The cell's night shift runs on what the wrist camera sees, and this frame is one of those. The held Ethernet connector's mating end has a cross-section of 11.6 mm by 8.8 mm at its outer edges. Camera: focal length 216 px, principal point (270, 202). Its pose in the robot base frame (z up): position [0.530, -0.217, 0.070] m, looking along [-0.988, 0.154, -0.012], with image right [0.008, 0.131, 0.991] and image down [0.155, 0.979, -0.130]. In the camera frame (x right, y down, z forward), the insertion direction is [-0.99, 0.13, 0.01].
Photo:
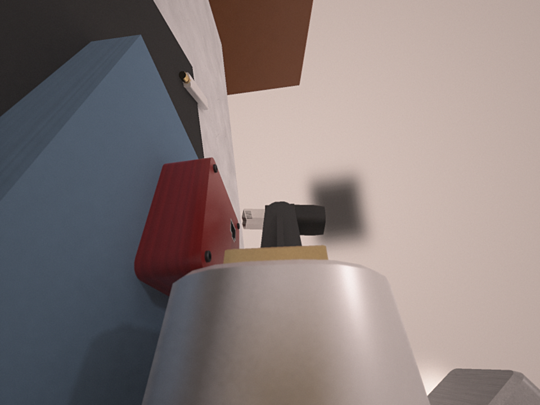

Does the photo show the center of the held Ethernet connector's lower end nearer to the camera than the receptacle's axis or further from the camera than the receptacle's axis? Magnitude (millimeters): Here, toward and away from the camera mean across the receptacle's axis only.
Hard to tell from this view: probably between 9.0 mm nearer and 4.0 mm further. I'd look again from closer, or from another side.
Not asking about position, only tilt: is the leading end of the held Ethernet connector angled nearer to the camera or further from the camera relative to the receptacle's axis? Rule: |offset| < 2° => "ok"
Further
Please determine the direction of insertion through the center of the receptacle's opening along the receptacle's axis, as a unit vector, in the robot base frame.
[0.00, 0.00, -1.00]
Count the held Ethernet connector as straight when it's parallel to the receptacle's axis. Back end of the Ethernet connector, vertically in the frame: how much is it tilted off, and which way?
8°, down
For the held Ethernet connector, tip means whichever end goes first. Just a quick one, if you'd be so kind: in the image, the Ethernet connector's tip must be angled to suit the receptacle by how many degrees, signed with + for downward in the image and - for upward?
+8°
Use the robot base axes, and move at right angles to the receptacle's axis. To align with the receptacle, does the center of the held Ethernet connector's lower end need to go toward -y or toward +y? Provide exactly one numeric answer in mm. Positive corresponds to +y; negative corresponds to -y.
5.4
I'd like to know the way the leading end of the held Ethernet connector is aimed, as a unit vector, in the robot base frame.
[-0.13, -0.12, -0.98]
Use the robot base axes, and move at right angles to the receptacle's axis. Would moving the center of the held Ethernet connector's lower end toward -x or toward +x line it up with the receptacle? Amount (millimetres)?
2.3 mm +x
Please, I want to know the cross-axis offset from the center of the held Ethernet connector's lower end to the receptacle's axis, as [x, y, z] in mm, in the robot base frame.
[2.3, 5.4, 0.0]
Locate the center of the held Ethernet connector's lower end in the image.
(244, 219)
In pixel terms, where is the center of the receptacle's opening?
(233, 230)
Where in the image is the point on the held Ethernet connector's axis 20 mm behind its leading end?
(277, 219)
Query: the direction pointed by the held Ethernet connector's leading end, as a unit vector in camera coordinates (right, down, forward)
[-0.99, -0.01, 0.12]
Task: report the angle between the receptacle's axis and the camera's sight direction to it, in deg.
79
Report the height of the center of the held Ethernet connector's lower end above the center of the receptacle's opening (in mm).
7.2
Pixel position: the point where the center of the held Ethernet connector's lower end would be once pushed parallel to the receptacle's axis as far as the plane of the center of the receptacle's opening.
(232, 220)
